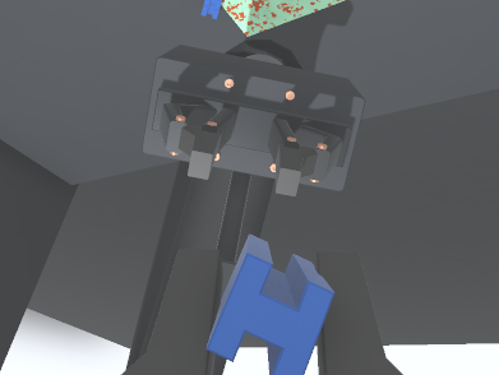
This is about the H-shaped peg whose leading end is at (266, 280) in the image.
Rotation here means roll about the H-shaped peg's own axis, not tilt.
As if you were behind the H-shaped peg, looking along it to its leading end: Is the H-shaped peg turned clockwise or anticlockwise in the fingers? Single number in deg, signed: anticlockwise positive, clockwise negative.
-22

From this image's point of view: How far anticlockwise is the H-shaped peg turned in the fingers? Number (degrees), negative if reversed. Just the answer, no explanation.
-22
